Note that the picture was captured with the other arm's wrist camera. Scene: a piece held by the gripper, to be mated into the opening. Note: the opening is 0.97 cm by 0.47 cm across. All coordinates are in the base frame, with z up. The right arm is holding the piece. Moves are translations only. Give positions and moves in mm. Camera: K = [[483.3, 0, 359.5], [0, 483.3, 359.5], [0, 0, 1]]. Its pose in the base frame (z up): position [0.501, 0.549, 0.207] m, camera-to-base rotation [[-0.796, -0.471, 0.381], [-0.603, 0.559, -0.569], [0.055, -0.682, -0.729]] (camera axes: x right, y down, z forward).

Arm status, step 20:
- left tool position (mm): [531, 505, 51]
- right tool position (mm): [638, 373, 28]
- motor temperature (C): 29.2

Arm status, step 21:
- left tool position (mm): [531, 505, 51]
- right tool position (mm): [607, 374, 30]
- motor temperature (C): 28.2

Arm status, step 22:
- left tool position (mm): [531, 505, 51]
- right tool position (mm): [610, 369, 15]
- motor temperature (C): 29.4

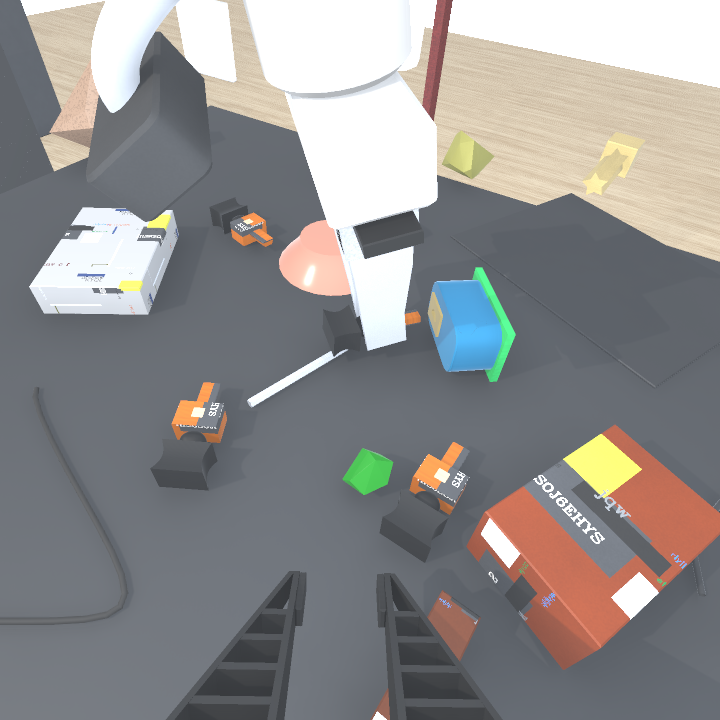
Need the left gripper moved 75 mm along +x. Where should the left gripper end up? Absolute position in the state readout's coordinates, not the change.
[606, 505, 51]
